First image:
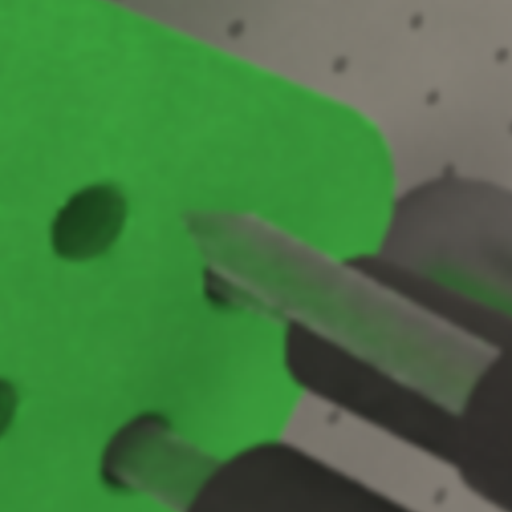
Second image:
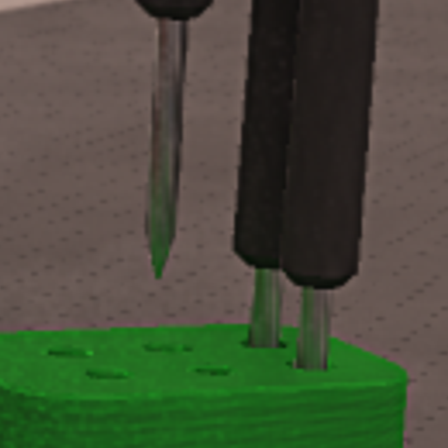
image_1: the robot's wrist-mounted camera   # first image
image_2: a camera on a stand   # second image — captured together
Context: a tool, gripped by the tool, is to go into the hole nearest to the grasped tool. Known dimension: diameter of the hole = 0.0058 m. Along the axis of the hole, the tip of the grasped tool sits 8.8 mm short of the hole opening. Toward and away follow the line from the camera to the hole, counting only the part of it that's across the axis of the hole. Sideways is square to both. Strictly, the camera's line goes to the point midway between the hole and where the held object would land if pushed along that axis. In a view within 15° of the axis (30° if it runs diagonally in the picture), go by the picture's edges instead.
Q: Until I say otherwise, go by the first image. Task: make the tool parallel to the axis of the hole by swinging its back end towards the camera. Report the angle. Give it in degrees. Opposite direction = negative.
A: -2

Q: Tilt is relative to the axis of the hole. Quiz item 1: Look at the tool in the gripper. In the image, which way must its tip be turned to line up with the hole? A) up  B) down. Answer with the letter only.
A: B

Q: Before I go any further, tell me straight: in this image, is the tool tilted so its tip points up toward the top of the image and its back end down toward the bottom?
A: Yes

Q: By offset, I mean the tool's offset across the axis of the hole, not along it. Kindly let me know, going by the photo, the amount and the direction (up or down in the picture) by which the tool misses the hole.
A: Up, 3 mm

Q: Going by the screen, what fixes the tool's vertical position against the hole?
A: Bring it lower
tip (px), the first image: (184,214)
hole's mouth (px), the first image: (93,225)
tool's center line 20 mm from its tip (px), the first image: (352,310)
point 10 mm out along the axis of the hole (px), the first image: (176,266)
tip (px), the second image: (157,278)
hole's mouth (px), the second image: (167,347)
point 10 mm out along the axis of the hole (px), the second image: (173,274)
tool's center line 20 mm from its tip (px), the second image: (166,133)
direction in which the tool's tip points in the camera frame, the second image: [-0.07, 1.00, 0.07]
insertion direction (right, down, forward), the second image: [-0.08, 1.00, 0.01]
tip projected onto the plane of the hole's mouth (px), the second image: (152,343)
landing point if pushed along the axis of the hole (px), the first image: (111,179)

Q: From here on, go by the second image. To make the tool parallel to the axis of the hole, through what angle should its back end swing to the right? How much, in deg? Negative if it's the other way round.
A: 1
